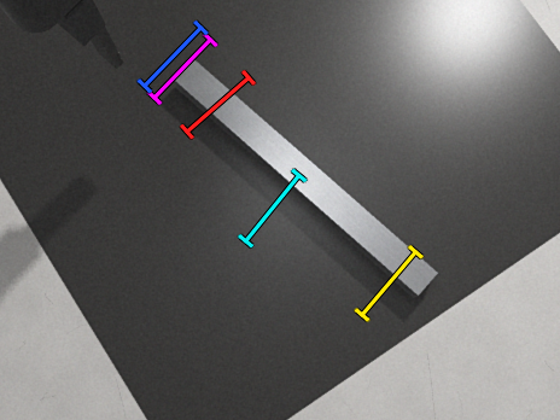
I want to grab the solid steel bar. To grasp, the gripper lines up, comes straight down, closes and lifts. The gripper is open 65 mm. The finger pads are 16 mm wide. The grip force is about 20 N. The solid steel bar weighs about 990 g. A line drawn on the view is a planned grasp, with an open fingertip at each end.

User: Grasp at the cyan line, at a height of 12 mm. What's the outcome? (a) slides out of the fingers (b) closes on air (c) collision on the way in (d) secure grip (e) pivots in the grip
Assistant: c
